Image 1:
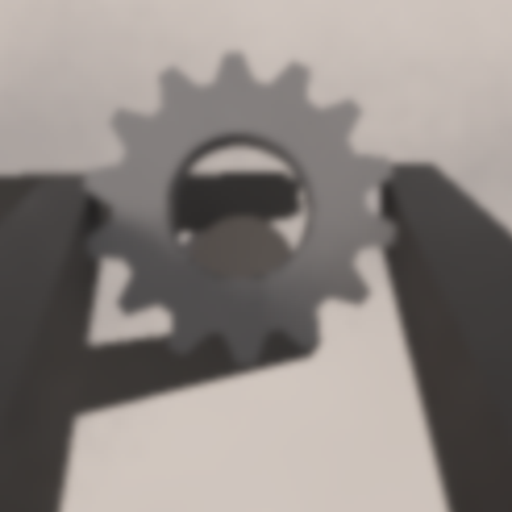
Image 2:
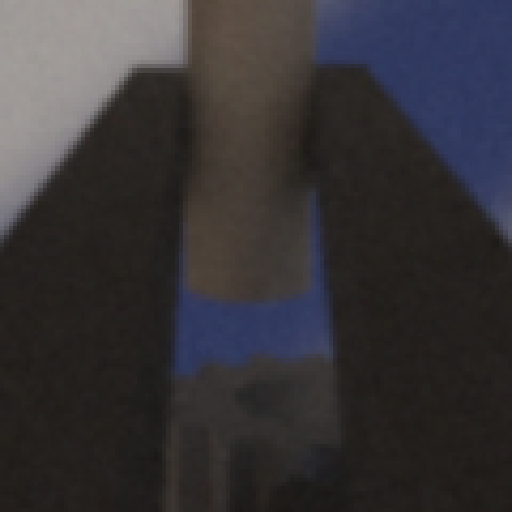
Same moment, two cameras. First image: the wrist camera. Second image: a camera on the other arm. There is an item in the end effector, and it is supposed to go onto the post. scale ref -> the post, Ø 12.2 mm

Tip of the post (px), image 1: (242, 270)
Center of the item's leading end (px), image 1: (240, 213)
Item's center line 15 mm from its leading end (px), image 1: (239, 207)
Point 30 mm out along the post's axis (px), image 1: (251, 263)
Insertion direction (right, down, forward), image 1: [-0.03, 0.09, 1.00]
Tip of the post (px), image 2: (247, 283)
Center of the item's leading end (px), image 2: (305, 399)
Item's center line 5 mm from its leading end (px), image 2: (303, 448)
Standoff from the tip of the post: 11.6 mm
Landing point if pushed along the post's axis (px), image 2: (307, 283)
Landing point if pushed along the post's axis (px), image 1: (237, 219)
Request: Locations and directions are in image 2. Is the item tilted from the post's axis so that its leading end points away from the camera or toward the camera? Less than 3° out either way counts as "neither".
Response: neither
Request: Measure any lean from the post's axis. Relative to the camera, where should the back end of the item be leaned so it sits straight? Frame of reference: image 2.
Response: Away from the camera
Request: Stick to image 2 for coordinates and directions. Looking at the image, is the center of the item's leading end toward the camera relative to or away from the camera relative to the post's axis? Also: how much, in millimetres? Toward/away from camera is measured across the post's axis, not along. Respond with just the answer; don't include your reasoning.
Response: Away, 0.3 mm
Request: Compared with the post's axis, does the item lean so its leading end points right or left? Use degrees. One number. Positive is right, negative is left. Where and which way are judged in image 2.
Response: 1
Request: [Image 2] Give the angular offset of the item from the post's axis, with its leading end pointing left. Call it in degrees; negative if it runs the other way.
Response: -1
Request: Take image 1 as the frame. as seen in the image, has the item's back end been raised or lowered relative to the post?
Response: it's been lowered.
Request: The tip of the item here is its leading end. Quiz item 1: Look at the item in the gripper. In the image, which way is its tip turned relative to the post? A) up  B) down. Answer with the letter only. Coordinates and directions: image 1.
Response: A
